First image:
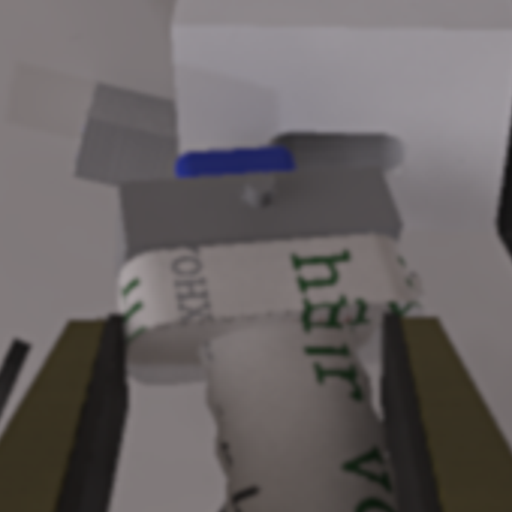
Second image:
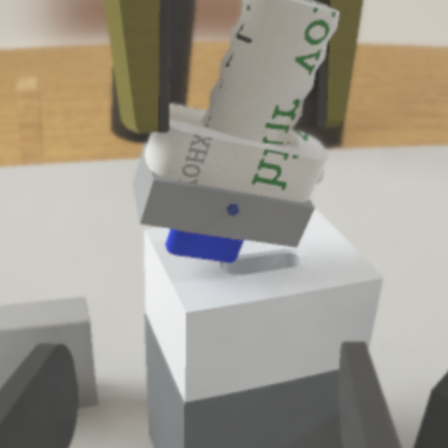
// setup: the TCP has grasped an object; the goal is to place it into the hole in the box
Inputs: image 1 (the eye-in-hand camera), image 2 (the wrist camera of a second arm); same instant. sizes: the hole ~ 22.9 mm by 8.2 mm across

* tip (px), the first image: (233, 159)
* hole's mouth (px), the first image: (337, 155)
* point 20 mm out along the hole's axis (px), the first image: (339, 235)
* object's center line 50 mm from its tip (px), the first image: (298, 426)
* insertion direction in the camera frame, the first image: [0.05, -0.55, 0.83]
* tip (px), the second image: (200, 253)
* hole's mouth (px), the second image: (263, 261)
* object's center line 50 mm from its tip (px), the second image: (264, 82)
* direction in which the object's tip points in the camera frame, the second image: [-0.33, 0.82, 0.46]
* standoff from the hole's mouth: 4 mm
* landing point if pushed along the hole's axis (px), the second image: (200, 266)
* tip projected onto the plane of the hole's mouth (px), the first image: (234, 143)
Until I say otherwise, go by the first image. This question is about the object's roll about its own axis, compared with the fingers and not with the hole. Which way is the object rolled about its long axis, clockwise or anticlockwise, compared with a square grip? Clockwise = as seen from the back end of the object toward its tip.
clockwise
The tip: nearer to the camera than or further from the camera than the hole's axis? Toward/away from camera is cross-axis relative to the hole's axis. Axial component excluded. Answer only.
nearer
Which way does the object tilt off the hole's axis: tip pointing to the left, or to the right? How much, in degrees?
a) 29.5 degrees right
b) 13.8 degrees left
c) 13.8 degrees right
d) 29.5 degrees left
b
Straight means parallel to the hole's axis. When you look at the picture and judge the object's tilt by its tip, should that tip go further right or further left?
The tip should go further right.
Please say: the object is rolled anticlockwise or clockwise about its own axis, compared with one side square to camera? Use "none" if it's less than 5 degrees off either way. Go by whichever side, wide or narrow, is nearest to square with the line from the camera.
clockwise
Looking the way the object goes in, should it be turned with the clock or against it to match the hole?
Against it
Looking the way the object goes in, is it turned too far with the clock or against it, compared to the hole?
With it
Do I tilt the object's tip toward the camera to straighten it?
No.
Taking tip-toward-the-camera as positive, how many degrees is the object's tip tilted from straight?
7.3 degrees
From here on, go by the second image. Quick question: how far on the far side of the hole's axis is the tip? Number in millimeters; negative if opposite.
-5
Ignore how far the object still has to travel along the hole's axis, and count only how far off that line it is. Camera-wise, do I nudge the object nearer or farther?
farther
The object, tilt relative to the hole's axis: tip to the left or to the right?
left
